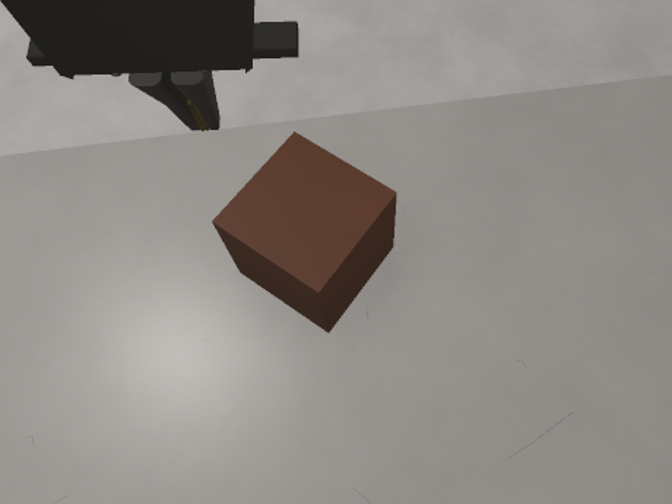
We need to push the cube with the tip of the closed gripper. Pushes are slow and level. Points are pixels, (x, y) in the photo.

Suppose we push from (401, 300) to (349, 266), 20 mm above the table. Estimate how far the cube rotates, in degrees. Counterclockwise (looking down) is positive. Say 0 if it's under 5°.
0
